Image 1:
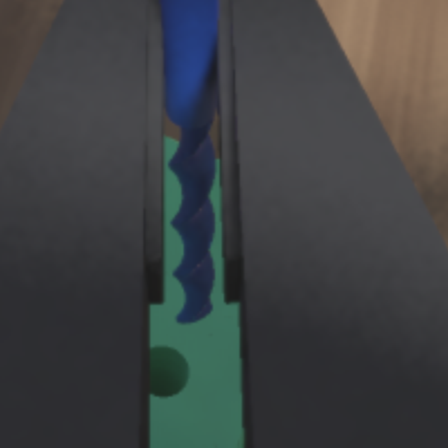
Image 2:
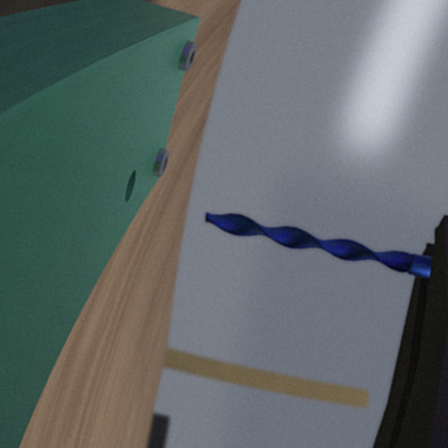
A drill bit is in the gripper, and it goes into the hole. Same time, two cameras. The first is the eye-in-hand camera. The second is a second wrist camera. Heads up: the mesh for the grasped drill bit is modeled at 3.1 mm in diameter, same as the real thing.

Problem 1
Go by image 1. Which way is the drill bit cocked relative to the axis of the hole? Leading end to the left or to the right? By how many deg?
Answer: right, 6 degrees
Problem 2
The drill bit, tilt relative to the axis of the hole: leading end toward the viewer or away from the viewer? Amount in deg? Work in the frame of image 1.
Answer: away, 4 degrees
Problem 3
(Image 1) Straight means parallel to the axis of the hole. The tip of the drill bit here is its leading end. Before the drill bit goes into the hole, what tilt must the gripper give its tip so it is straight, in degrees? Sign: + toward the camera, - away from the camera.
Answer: +4°
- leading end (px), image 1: (194, 313)
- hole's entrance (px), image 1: (162, 371)
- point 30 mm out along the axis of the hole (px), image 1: (206, 174)
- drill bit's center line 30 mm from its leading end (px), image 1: (190, 97)
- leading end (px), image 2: (206, 217)
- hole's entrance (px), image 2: (130, 186)
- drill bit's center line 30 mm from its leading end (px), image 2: (417, 265)
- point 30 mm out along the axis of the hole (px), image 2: (338, 244)
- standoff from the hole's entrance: 11 mm
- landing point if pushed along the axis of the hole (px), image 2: (129, 194)
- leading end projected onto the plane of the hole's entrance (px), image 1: (178, 376)
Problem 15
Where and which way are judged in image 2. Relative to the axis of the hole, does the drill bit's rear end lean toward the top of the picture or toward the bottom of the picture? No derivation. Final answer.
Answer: up
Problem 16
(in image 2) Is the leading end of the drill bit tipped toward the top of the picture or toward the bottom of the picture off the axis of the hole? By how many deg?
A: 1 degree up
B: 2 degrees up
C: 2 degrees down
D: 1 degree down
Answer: C
